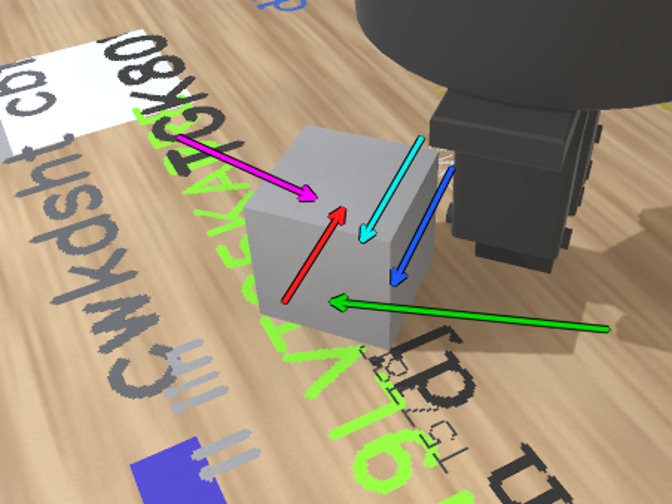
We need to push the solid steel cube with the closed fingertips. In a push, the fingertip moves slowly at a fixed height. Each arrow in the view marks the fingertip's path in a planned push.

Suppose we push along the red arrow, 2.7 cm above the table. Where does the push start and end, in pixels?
From (284, 301) to (342, 209)

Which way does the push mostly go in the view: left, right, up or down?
up

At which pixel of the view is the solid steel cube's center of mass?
(347, 234)

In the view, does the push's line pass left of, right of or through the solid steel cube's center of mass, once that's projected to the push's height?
Through it

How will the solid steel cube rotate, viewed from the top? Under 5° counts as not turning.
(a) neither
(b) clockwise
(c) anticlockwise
a
